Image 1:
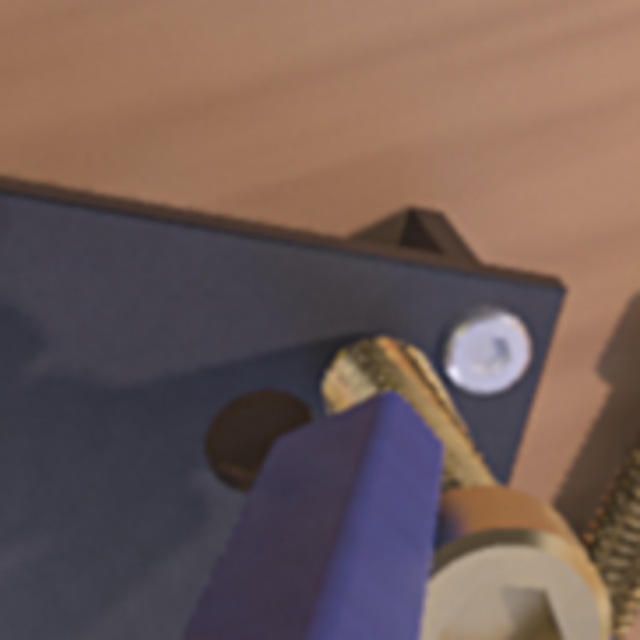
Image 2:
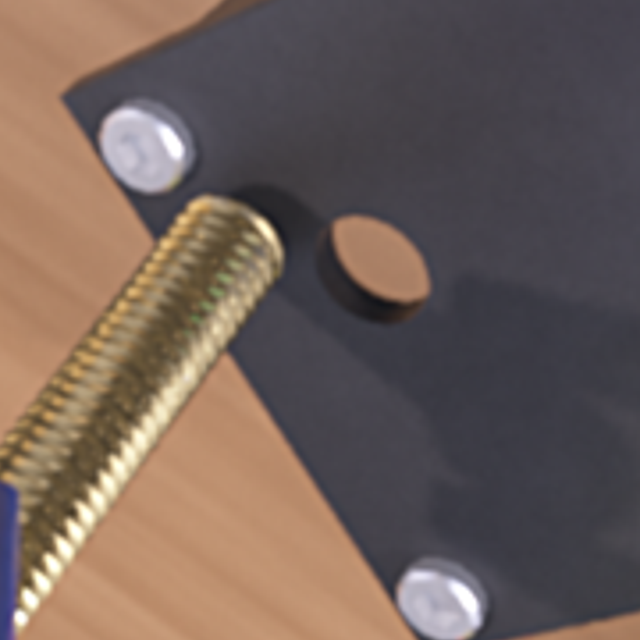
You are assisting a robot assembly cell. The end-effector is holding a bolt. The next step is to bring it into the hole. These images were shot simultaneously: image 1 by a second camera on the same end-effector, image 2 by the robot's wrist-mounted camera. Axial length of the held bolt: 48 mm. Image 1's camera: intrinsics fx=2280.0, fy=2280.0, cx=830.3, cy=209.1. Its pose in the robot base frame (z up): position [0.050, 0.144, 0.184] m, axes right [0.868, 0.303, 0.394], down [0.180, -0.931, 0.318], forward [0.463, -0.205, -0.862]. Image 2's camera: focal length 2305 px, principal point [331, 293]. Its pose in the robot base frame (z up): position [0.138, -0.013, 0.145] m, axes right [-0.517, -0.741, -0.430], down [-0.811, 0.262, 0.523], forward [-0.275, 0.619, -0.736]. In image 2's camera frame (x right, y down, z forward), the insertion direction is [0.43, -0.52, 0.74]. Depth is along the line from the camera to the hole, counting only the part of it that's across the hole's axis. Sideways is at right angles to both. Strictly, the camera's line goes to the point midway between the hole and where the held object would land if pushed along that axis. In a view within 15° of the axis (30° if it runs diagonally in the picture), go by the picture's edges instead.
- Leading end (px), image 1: [377, 387]
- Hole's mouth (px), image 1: [262, 442]
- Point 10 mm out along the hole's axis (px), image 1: [288, 500]
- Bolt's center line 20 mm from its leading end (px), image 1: [420, 474]
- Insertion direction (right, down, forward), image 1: [-0.39, -0.32, 0.86]
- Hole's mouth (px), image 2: [370, 271]
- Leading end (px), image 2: [233, 240]
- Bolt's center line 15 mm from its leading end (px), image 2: [124, 384]
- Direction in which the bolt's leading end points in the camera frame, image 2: [0.44, -0.63, 0.65]
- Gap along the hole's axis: 2.6 mm
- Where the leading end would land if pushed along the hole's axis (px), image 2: [251, 221]
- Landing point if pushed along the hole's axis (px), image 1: [369, 373]
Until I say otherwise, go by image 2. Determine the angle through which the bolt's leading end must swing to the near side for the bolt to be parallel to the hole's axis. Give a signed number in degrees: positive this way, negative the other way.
-7
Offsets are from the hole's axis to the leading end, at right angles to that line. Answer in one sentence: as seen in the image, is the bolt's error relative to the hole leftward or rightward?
Its error is leftward.
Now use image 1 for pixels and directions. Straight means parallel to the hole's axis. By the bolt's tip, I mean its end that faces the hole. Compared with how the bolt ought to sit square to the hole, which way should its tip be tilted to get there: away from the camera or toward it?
Toward it
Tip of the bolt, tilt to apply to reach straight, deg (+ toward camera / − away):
8°
